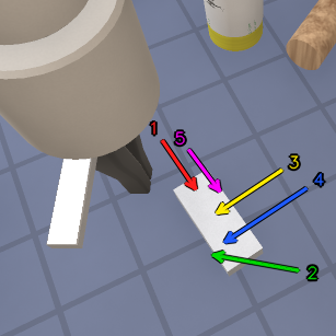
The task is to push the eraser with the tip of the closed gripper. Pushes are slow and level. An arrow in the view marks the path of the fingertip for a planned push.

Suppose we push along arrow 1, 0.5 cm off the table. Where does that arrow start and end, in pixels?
From [162, 141] to [195, 188]

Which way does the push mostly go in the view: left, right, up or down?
down

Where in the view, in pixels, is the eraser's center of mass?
[217, 221]

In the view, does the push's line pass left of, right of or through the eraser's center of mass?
Through it

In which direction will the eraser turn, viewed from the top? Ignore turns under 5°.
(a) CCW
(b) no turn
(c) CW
b
